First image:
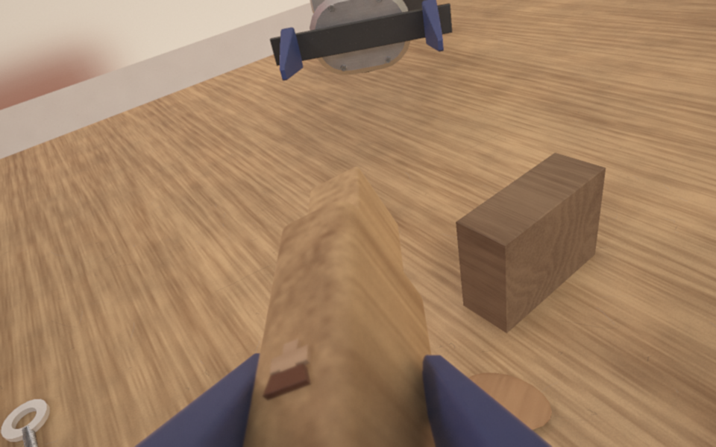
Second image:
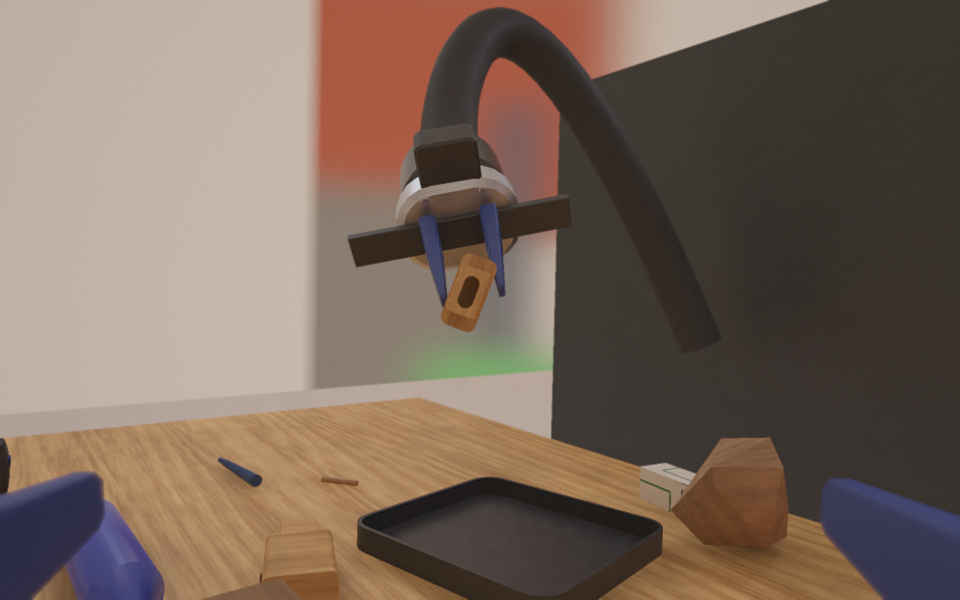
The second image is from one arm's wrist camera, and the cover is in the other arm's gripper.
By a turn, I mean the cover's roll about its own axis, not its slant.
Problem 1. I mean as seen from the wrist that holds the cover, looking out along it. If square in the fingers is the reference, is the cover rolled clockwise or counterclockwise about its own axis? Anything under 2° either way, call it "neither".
counterclockwise
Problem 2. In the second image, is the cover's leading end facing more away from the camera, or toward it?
toward
